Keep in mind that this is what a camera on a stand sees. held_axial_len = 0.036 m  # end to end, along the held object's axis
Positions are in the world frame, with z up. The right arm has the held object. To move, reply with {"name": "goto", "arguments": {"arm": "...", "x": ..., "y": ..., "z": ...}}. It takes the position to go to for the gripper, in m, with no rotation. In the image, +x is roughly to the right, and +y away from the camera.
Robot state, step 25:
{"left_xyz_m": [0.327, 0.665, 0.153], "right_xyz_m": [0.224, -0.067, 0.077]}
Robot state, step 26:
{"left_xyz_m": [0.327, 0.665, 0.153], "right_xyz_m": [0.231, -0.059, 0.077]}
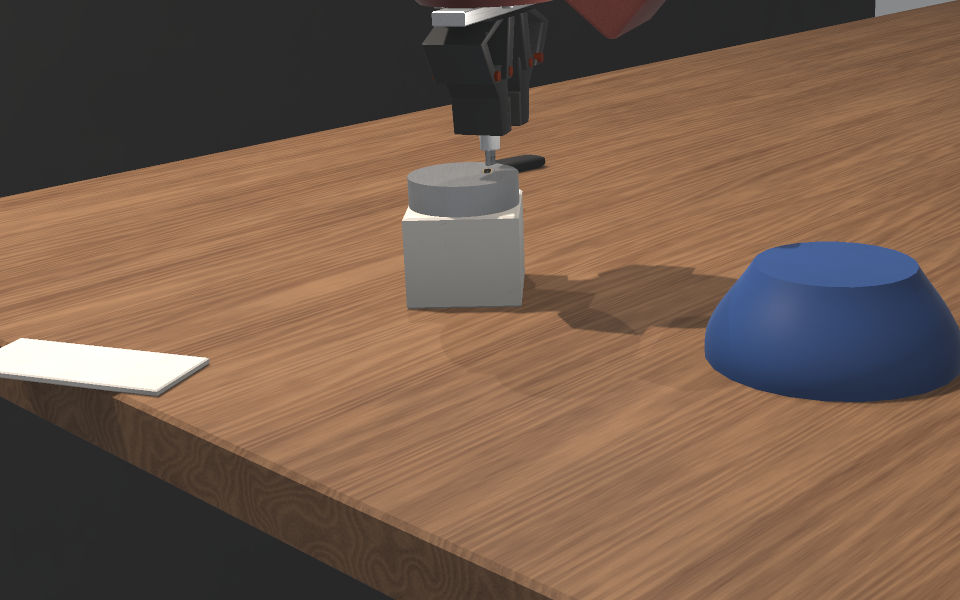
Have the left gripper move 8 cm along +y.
{"name": "goto", "arguments": {"arm": "left", "x": 0.327, "y": 0.745, "z": 0.153}}

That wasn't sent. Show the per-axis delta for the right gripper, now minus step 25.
[0.007, 0.008, 0.000]
